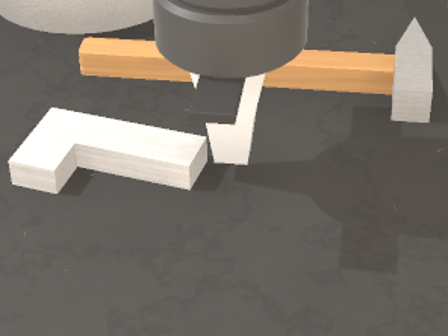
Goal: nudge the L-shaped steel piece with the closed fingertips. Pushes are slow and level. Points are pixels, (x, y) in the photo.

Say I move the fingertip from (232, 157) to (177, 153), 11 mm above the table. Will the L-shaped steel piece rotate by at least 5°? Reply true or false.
false

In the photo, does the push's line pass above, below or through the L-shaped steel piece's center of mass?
Through it

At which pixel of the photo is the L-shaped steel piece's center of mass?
(102, 150)
